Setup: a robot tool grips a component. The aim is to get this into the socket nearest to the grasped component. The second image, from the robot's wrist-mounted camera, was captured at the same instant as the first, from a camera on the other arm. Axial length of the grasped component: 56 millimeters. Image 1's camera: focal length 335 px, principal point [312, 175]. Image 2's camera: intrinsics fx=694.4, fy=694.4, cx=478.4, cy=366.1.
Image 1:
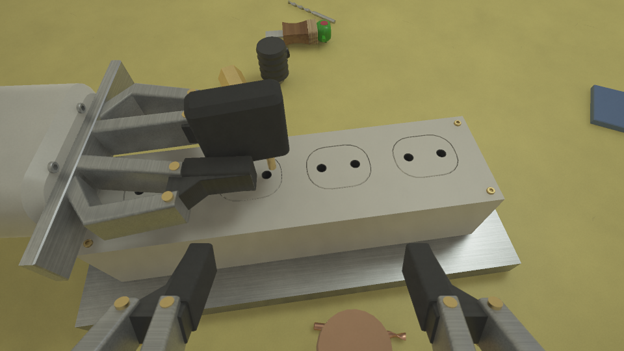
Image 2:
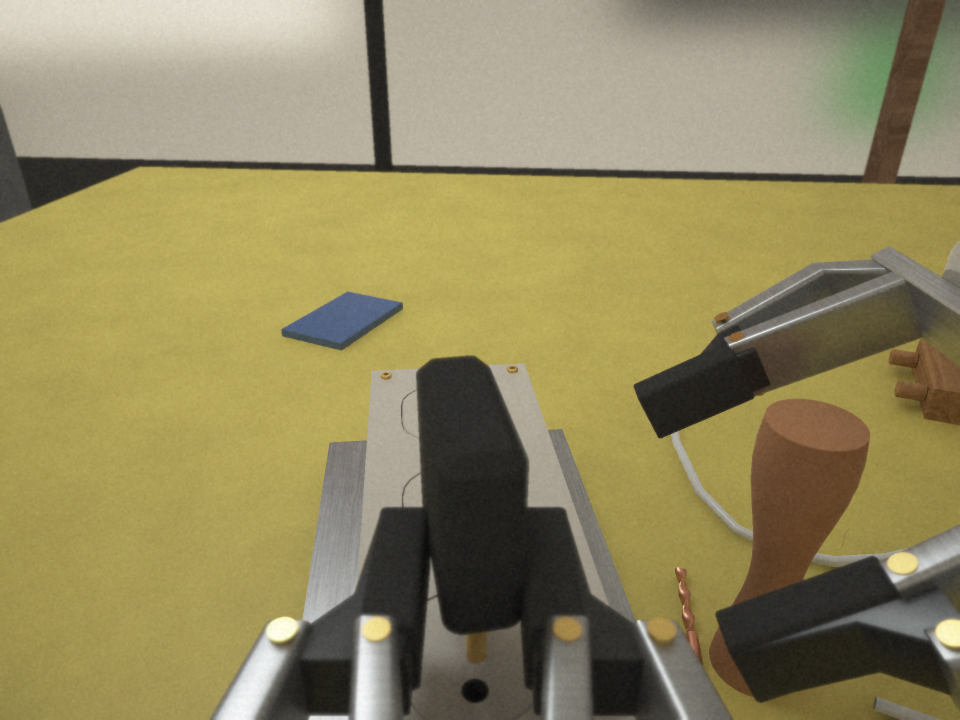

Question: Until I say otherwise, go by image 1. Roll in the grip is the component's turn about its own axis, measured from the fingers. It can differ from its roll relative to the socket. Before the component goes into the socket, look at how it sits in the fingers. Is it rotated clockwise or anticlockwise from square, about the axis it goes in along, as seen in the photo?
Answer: It's rotated anticlockwise from square.
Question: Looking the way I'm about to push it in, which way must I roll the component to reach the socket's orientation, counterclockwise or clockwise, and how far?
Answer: Clockwise, 4.5°.
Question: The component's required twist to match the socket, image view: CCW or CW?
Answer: CW
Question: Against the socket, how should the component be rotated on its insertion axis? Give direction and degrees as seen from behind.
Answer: Clockwise 4.5°
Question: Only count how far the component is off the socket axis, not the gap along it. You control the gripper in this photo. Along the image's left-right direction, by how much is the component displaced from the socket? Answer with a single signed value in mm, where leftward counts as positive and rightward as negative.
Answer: -4 mm
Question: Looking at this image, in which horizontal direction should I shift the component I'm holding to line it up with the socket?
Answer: To the left.
